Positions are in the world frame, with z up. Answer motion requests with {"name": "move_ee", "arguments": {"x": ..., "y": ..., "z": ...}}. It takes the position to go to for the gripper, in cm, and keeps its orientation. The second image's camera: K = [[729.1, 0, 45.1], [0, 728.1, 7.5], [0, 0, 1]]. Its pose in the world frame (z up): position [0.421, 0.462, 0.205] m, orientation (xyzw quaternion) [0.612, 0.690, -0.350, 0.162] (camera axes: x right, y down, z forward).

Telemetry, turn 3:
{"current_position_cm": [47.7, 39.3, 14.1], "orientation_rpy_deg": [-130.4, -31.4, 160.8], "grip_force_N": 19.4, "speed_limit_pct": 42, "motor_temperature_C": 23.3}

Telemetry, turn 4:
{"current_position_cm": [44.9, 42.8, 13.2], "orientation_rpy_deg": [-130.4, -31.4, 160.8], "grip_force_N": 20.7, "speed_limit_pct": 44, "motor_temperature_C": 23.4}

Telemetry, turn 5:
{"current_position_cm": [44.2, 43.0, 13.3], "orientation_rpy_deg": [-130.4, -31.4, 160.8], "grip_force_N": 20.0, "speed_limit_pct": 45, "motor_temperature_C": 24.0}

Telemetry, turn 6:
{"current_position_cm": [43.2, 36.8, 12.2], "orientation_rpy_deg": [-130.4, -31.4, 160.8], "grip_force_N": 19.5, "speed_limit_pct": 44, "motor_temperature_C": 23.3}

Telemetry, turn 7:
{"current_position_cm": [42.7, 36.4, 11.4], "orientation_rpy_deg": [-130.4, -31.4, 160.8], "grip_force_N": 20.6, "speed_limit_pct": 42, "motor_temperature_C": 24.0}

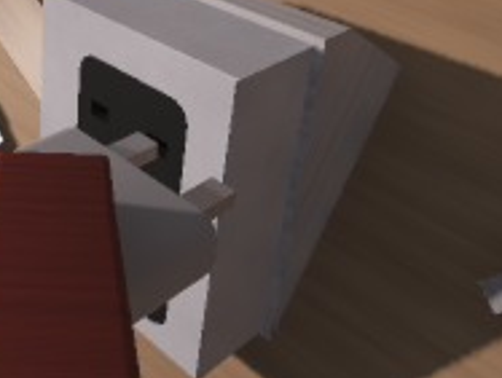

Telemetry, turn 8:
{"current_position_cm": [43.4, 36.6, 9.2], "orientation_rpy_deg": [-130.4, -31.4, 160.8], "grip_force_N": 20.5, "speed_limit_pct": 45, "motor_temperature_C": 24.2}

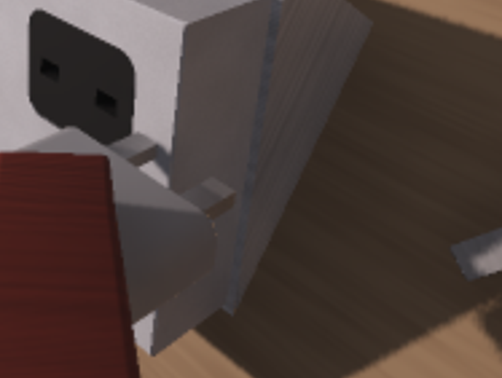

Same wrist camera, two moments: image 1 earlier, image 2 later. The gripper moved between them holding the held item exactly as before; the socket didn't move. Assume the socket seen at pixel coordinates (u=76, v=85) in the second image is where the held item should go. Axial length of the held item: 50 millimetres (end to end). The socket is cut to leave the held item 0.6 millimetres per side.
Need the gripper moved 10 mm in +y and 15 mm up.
{"name": "move_ee", "arguments": {"x": 43.4, "y": 37.6, "z": 10.7}}
